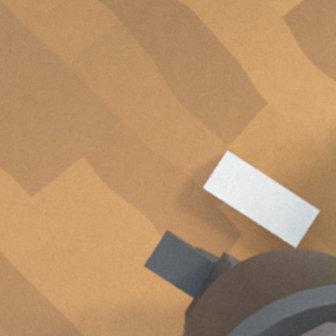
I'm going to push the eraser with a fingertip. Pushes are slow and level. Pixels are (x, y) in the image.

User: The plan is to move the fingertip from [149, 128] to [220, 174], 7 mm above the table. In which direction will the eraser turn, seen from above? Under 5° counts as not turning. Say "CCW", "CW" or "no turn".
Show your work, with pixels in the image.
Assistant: In the image, it goes mostly right.
The center of mass is at [260, 198].
The push's line passes through the center of mass.
Pushing right, through the center of mass, slides it with almost no turn.
Answer: no turn
